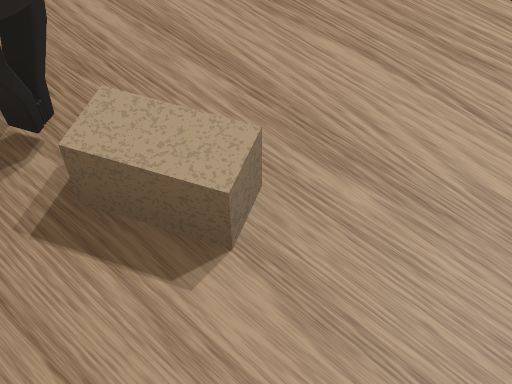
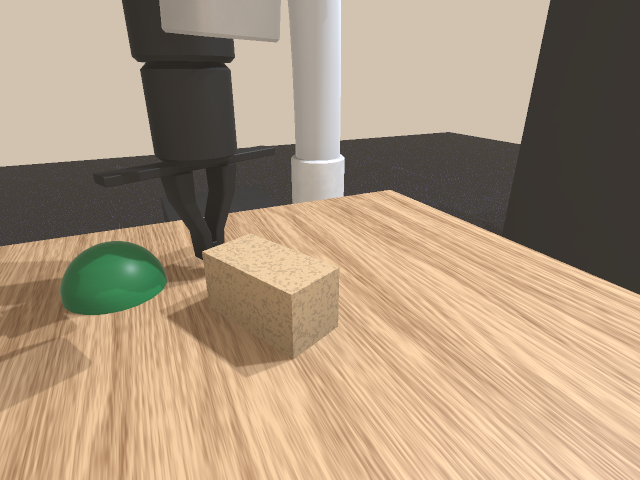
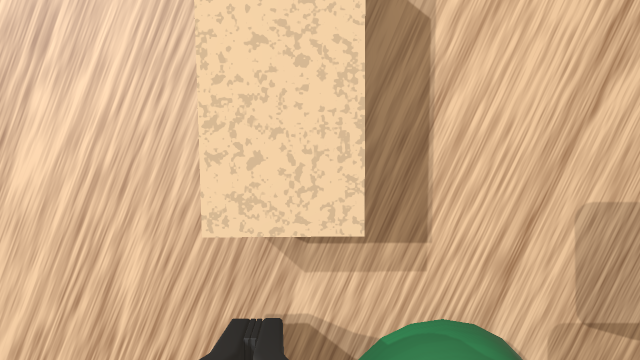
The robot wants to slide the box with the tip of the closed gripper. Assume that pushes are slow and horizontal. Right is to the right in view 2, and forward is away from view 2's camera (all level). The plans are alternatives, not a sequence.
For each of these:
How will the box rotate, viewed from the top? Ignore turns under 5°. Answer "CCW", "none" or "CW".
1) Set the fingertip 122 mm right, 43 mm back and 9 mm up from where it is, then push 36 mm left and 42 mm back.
CW
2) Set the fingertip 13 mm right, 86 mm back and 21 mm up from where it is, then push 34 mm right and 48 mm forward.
CW
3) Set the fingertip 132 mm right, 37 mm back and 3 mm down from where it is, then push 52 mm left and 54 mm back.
CW
